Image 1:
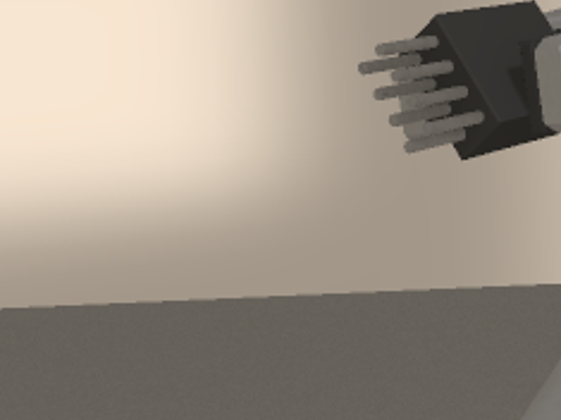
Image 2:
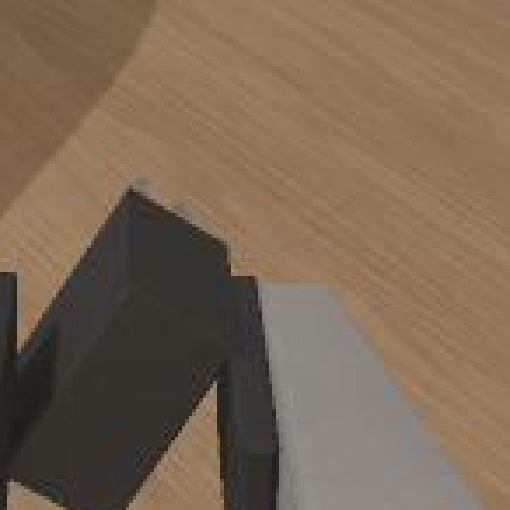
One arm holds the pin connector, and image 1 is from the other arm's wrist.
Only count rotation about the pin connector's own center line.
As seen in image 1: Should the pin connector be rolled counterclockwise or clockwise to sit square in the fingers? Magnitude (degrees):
clockwise, 31°
